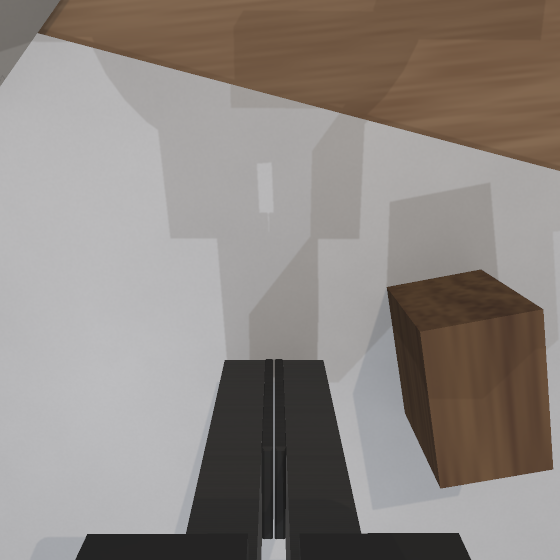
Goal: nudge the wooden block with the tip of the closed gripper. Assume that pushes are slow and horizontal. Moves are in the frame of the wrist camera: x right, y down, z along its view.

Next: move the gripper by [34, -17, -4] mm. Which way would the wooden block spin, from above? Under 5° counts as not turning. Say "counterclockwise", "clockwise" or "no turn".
clockwise
